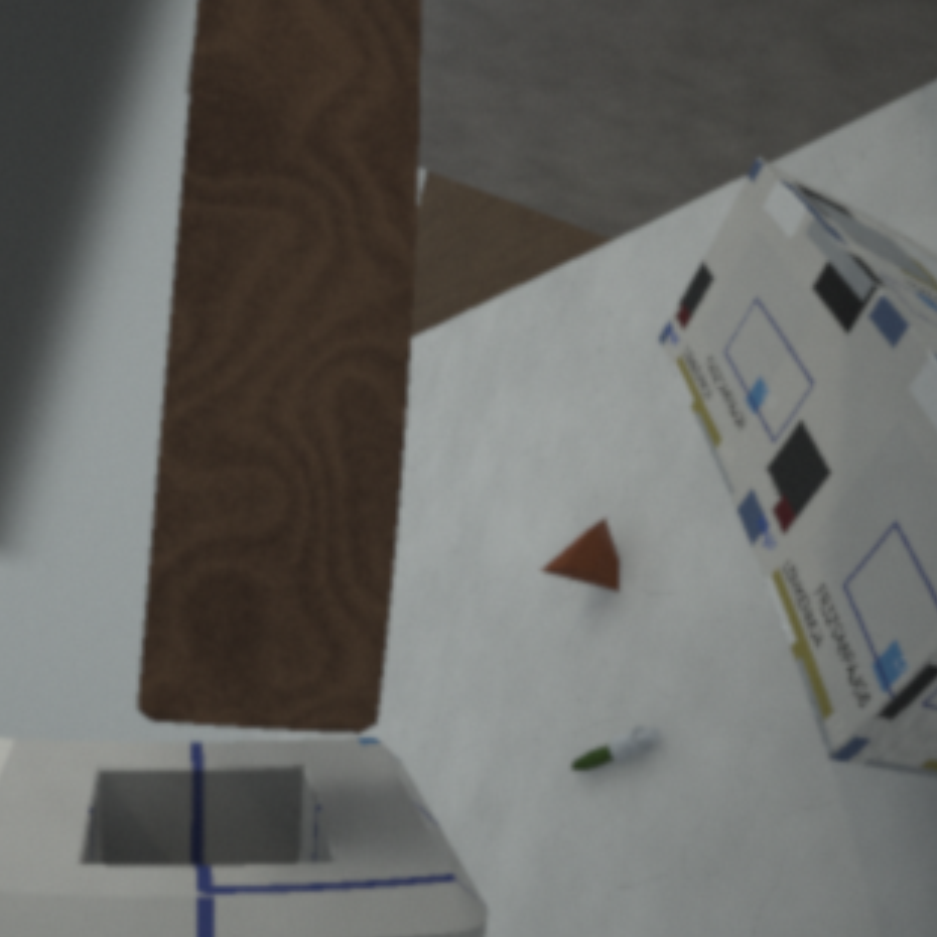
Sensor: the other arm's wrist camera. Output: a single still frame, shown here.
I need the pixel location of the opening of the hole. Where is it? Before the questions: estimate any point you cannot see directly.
(205, 811)

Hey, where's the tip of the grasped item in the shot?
(247, 703)

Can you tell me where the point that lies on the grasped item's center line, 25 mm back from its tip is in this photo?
(277, 360)

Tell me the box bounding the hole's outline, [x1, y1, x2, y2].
[81, 766, 334, 862]

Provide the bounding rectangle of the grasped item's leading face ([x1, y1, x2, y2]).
[151, 675, 358, 733]

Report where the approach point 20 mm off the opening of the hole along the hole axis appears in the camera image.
(206, 559)

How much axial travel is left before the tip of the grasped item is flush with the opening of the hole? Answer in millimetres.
9.5 mm

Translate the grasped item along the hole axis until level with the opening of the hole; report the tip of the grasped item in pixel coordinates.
(245, 819)

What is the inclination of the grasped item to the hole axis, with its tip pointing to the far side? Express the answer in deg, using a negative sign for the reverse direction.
-5

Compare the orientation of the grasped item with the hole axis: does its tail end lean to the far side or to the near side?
Far side

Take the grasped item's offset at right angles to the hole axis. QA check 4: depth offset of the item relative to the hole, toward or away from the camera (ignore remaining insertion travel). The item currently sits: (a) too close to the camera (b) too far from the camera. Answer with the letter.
a

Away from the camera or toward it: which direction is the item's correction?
Away from the camera.

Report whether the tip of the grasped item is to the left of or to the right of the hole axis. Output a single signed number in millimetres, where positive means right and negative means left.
3.1

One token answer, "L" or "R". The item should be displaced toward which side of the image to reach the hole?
L

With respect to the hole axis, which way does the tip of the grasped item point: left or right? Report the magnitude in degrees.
Left, 5°

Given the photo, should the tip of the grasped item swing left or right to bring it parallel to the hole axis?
Right
